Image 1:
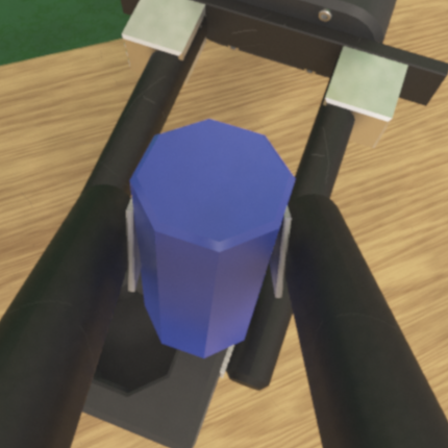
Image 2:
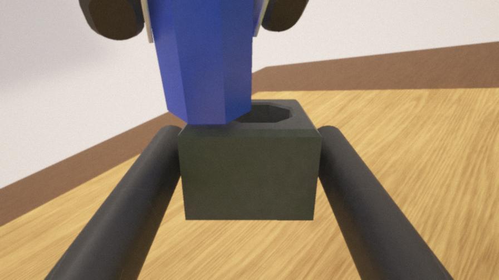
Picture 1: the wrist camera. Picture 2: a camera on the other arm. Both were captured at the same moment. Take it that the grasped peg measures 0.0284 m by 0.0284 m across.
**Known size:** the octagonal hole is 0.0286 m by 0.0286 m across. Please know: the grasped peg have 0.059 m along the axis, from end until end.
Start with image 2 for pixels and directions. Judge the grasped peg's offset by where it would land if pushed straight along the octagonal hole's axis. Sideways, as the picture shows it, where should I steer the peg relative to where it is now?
Further right
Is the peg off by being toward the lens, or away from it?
Toward the lens, 14 mm.
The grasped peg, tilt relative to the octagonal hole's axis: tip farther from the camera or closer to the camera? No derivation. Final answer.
Farther
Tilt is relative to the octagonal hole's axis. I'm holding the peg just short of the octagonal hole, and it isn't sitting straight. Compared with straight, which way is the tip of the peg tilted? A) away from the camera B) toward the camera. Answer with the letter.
A
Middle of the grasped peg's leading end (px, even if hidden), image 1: (200, 305)
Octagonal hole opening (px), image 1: (128, 335)
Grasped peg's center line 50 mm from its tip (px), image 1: (211, 202)
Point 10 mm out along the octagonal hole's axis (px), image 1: (121, 332)
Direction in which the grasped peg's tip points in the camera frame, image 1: [-0.07, 0.54, 0.84]
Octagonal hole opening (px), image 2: (257, 111)
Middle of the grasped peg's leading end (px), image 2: (211, 104)
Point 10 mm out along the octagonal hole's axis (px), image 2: (257, 87)
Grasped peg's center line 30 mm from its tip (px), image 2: (204, 15)
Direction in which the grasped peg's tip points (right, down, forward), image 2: [-0.02, 0.79, 0.61]
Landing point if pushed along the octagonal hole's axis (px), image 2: (212, 122)
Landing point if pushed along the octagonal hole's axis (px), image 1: (202, 308)
